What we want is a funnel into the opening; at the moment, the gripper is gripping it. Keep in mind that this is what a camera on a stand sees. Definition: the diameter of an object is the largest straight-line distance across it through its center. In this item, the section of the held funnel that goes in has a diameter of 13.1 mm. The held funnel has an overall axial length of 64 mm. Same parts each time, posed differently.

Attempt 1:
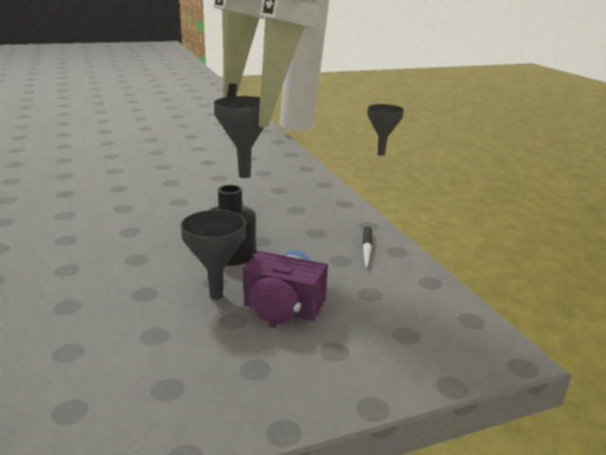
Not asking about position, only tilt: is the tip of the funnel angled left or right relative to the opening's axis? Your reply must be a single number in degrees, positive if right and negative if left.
1
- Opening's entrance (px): (229, 188)

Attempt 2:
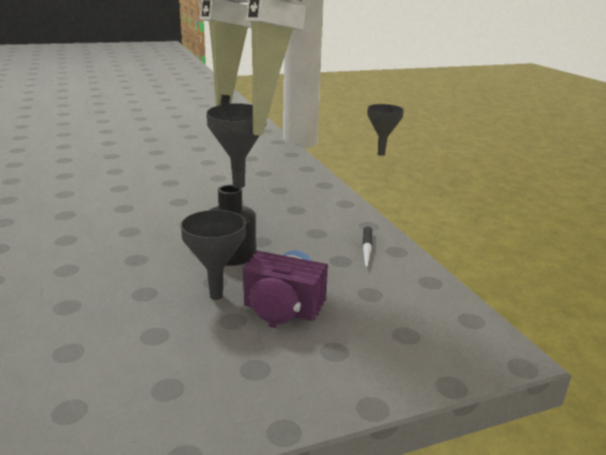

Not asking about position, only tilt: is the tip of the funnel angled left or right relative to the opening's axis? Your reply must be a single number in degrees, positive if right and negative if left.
1
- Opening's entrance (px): (229, 188)

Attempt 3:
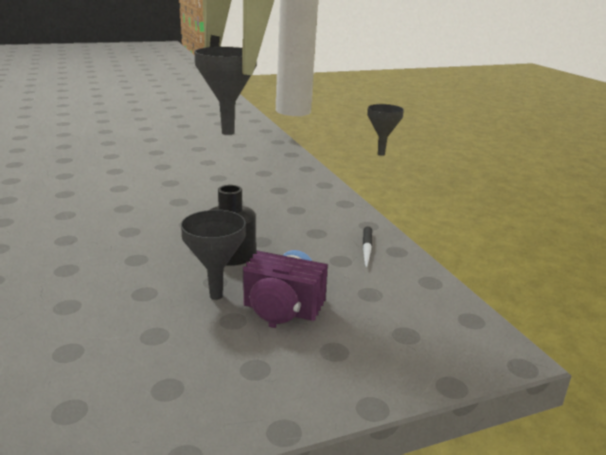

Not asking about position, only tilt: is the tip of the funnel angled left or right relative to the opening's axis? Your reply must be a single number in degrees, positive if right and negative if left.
0
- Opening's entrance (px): (229, 188)

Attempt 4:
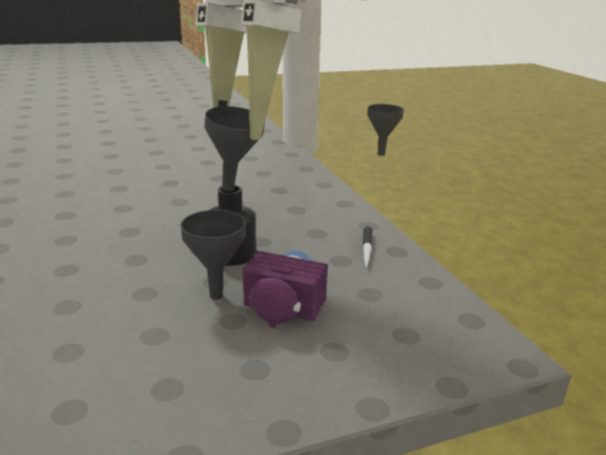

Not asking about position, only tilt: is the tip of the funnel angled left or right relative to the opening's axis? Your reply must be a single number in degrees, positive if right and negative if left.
-7
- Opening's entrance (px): (229, 188)

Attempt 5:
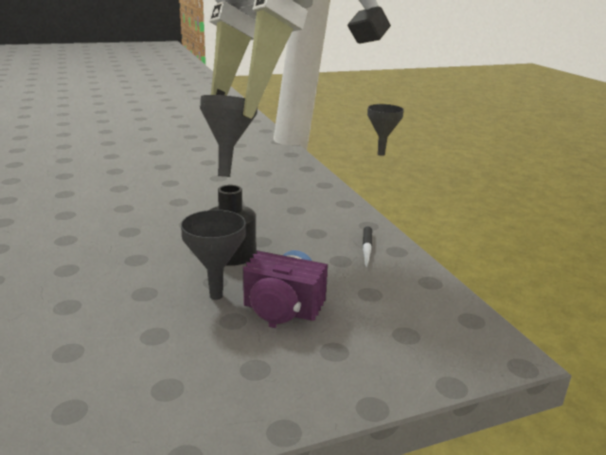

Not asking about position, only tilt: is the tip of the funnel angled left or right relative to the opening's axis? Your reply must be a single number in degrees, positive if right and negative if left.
-6
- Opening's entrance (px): (229, 188)

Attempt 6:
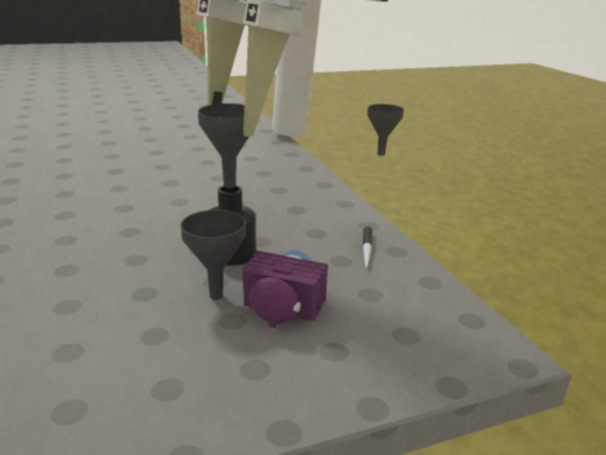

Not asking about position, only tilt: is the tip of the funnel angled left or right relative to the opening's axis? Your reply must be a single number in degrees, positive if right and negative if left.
0
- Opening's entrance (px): (229, 188)

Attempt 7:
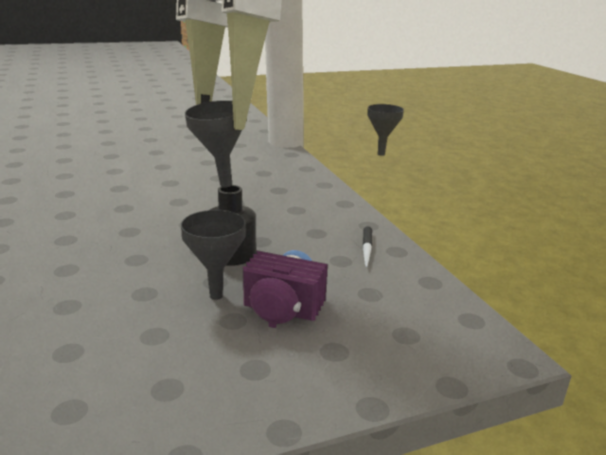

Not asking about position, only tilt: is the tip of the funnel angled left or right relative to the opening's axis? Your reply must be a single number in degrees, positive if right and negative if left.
6
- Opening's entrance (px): (229, 188)

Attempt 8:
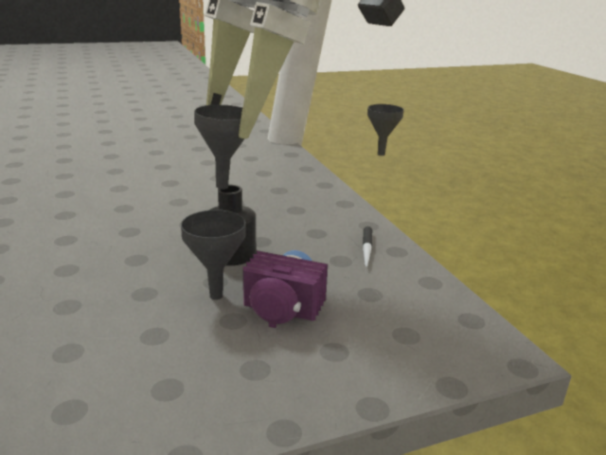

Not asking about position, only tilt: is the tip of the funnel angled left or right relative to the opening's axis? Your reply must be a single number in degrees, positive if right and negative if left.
-3
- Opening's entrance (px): (229, 188)
